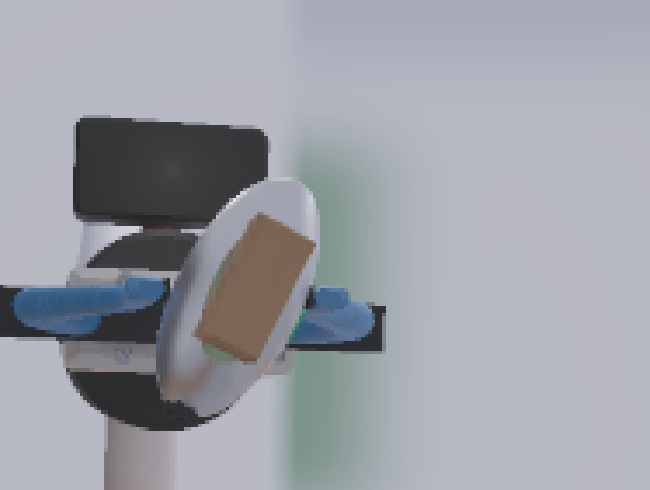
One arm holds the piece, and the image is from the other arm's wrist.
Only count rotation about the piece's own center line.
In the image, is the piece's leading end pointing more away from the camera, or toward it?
Toward
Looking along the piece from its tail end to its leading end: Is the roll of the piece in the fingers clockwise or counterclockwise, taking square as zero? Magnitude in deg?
Counterclockwise, 25 degrees
